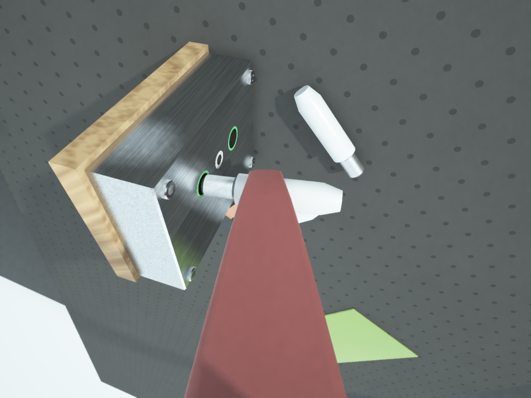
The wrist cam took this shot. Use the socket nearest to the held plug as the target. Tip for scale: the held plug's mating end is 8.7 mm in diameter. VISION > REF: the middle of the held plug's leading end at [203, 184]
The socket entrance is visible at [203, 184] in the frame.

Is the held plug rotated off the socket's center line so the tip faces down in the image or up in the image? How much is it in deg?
Down, 7°

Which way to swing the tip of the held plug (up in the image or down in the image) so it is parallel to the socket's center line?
Up

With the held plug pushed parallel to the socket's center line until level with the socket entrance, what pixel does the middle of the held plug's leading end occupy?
[202, 184]

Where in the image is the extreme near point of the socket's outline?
[198, 182]

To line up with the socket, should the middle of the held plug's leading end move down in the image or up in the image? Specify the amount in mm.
Up, 0.3 mm

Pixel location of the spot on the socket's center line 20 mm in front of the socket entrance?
[250, 196]

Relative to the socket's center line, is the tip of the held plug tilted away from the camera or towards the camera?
Towards

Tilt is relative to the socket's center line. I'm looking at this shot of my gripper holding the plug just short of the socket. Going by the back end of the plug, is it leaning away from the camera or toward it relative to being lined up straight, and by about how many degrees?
Away from the camera, 2°

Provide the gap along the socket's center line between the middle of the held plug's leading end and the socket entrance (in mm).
0.6 mm

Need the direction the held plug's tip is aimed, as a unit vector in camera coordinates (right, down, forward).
[-0.98, -0.12, 0.16]

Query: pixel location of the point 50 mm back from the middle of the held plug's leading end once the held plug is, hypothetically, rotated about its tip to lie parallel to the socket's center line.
[328, 217]

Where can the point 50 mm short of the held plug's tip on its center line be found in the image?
[331, 200]
